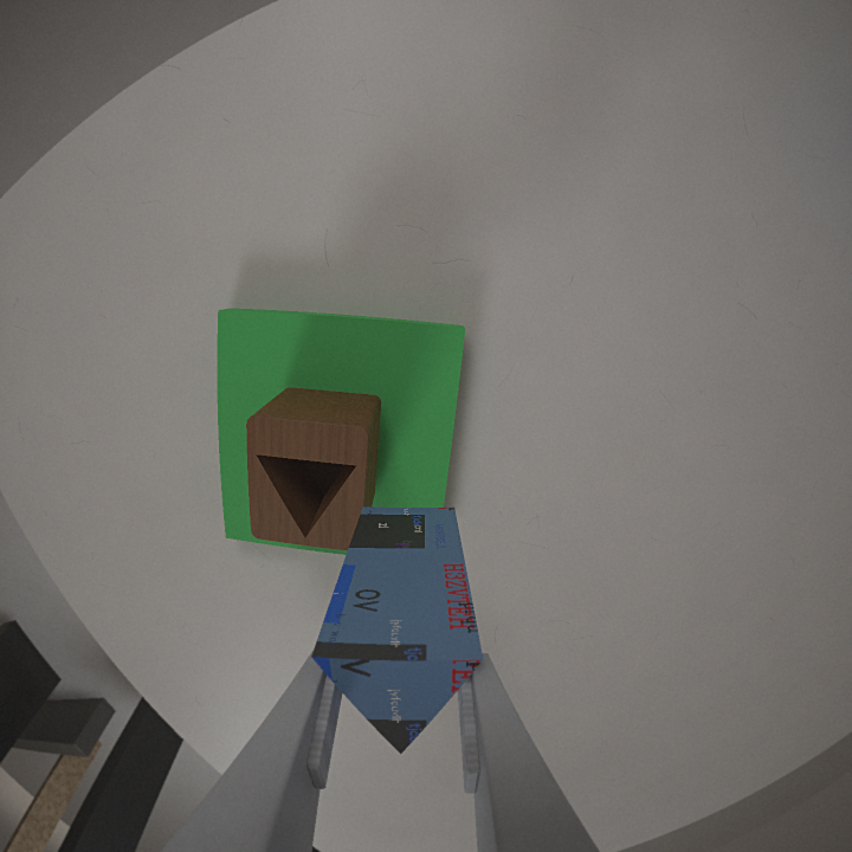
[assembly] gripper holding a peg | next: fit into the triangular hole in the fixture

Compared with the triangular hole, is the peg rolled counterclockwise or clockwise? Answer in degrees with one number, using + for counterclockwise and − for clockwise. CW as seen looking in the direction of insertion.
+6
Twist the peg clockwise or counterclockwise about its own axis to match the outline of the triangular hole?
Clockwise
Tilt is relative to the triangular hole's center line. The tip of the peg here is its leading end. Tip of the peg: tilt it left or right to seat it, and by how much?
Left by 2°
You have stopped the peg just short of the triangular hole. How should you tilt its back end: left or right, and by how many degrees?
Right, 2°
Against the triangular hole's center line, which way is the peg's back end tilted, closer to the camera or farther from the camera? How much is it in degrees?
7° closer
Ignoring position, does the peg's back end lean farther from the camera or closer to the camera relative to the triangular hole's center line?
Closer
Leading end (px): (408, 531)
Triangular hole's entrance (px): (304, 487)
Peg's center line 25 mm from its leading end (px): (406, 561)
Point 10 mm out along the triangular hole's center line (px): (298, 498)
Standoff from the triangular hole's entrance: 11 mm
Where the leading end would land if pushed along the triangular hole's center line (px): (409, 517)
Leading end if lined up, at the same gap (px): (297, 499)
